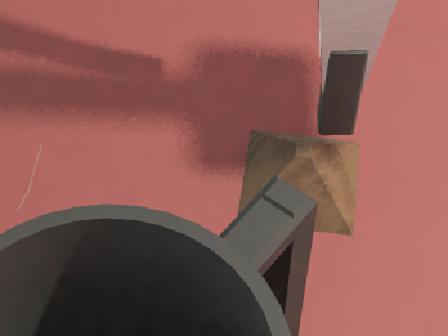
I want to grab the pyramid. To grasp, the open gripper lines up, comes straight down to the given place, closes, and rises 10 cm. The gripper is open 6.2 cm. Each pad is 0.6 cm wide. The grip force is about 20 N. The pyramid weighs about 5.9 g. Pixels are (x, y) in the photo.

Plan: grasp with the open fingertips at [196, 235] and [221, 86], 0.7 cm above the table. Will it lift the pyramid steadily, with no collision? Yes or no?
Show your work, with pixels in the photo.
Way in: clear.
Between the pads: nothing. They close 1.5 cm to the side of it.
Answer: No
